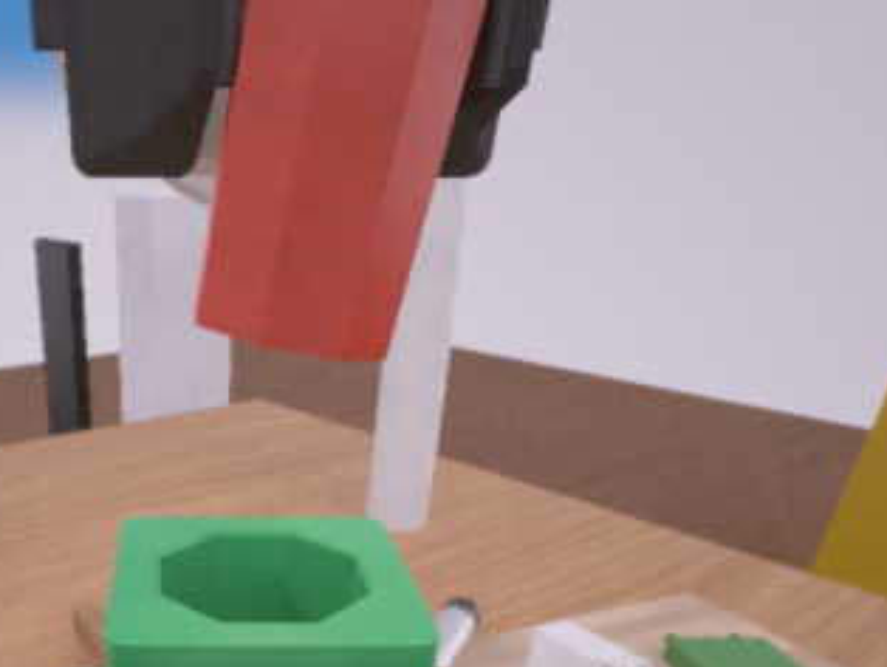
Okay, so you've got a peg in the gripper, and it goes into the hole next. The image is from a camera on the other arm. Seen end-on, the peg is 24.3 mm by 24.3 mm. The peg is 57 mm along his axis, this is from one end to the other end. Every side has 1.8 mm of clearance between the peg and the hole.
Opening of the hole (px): (260, 571)
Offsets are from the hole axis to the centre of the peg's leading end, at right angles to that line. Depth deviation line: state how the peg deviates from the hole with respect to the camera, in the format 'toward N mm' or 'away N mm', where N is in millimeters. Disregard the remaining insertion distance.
away 10.7 mm
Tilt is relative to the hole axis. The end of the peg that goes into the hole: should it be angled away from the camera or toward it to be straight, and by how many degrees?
Away from the camera, 2.1°
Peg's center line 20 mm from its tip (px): (326, 155)
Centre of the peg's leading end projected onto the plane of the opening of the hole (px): (274, 541)
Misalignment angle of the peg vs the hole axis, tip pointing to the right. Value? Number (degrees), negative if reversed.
-9.5
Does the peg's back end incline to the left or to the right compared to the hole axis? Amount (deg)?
9.5° right
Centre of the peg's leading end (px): (286, 335)
